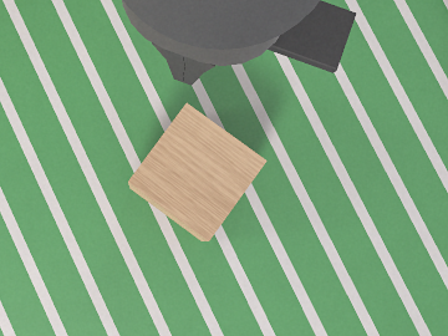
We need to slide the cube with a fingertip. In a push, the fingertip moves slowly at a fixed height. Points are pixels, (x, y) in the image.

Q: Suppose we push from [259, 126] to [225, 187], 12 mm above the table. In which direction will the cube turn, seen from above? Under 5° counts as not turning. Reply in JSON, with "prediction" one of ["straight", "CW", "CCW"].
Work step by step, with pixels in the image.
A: In the image, it goes mostly down.
The center of mass is at [194, 175].
The push's line passes right of the center of mass.
Pushing down, right of the center of mass, turns it clockwise.
Answer: {"prediction": "CW"}
